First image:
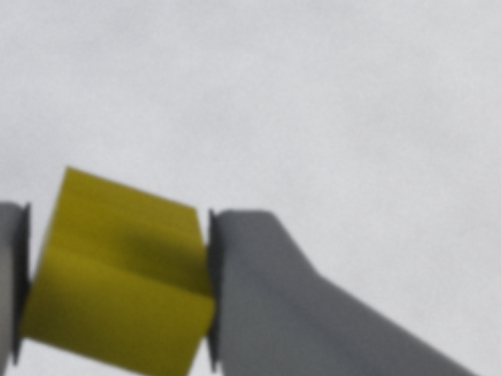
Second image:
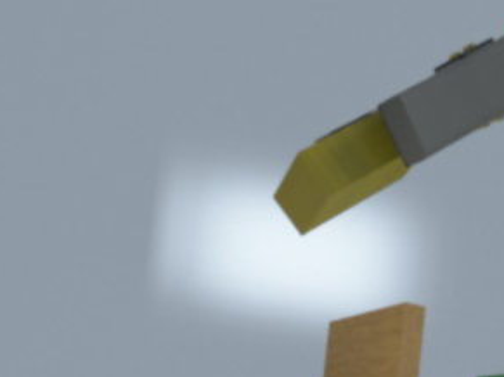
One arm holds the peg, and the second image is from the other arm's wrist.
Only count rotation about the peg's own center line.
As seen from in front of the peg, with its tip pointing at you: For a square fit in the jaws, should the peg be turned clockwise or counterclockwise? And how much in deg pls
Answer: Clockwise, 16.9°
